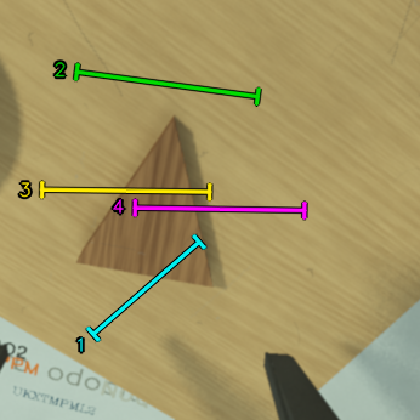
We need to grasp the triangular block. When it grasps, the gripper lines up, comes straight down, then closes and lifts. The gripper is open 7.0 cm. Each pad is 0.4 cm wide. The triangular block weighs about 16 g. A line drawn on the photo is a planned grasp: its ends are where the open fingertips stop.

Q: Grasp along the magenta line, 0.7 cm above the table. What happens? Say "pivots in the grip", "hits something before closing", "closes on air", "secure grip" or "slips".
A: hits something before closing
